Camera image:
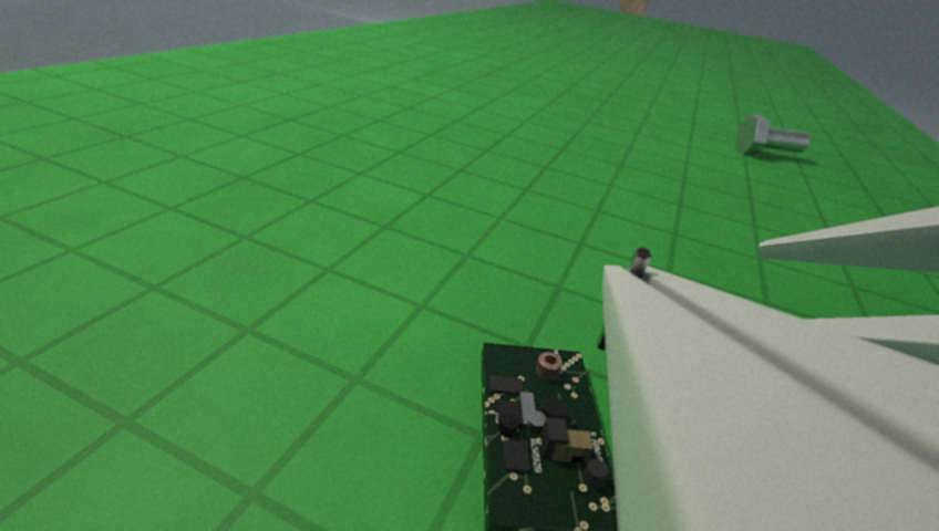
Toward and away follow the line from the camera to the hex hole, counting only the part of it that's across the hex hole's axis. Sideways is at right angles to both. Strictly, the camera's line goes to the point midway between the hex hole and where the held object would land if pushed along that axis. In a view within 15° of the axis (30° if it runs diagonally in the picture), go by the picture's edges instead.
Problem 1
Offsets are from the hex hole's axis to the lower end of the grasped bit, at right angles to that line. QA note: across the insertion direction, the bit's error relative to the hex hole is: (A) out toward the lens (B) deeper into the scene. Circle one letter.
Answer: A
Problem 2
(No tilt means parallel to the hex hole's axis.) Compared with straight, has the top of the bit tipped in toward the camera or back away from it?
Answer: It has tipped 19 degrees in toward the camera.
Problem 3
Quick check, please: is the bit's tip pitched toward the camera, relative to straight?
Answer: No
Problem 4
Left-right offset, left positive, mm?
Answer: -11.6 mm
